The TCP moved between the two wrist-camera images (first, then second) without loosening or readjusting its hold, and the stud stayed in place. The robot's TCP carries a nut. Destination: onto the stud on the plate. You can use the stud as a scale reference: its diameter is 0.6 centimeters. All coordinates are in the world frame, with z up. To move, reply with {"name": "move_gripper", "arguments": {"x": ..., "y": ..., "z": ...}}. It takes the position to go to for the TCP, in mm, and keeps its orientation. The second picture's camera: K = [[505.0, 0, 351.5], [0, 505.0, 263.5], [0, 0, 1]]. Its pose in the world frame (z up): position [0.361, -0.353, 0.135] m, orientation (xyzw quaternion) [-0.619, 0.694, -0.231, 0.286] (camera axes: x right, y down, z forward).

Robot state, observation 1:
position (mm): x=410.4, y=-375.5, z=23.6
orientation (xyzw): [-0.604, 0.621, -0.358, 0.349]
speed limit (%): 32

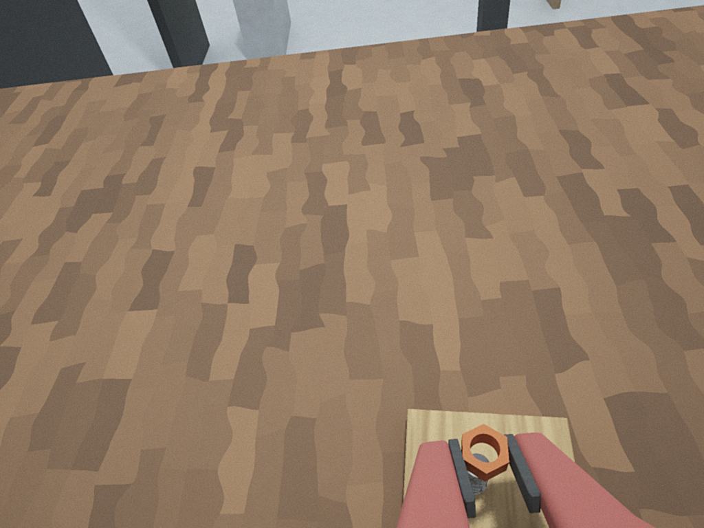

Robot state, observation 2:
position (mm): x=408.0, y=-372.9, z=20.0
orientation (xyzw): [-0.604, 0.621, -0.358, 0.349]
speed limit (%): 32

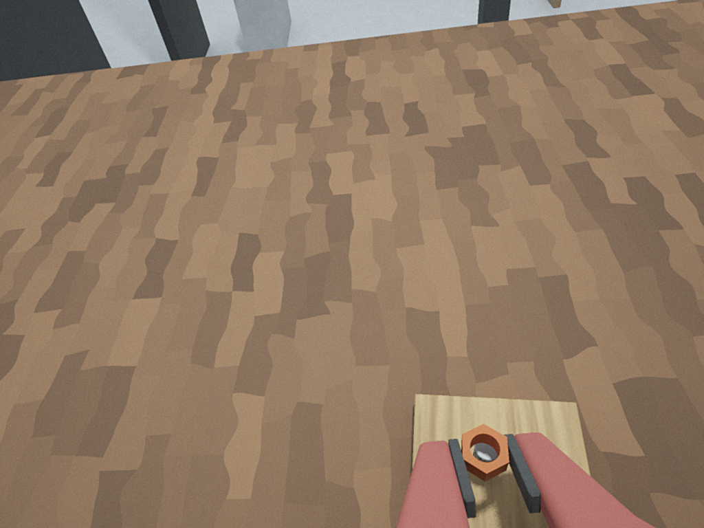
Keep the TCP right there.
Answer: {"name": "move_gripper", "arguments": {"x": 408.0, "y": -372.9, "z": 20.0}}

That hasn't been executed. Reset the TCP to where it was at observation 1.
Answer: {"name": "move_gripper", "arguments": {"x": 410.4, "y": -375.5, "z": 23.6}}

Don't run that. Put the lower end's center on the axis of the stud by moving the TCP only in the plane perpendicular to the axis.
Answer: {"name": "move_gripper", "arguments": {"x": 410.8, "y": -374.8, "z": 20.0}}
